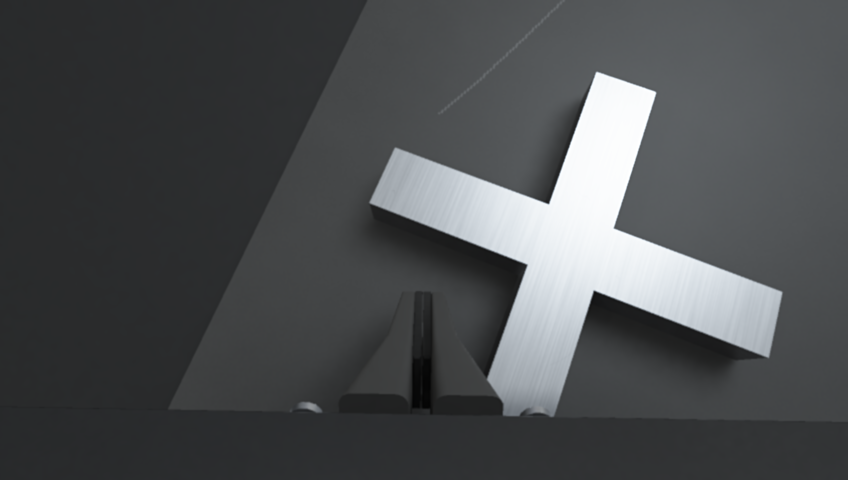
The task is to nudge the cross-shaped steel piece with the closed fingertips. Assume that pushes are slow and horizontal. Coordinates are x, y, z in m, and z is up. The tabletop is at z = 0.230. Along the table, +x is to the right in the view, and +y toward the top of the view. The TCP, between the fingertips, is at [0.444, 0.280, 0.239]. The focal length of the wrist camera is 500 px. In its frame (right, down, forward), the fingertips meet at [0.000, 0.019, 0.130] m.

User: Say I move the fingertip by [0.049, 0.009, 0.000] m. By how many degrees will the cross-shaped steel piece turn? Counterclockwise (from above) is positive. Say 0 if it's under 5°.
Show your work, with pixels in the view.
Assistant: The push goes from [422, 314] to [607, 279].
In the view, it goes mostly right.
The center of mass is at [563, 252].
The push's line passes below the center of mass.
Pushing right, below the center of mass, turns it counterclockwise.
Answer: 31
